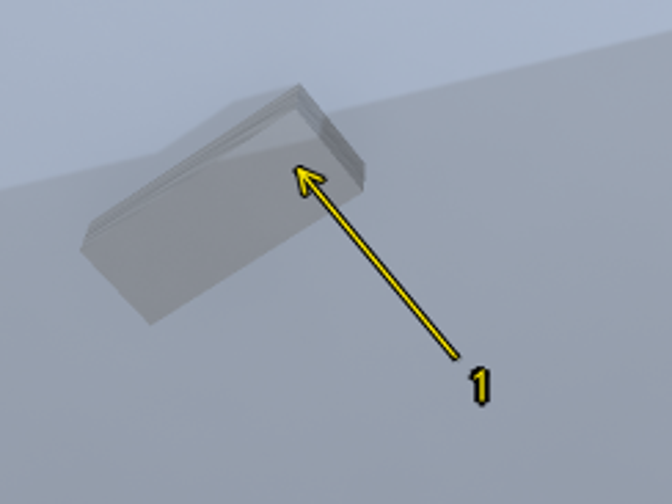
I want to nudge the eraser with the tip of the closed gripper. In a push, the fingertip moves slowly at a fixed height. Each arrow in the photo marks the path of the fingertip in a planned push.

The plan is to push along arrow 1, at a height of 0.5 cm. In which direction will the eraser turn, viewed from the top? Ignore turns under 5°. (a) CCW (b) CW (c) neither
a
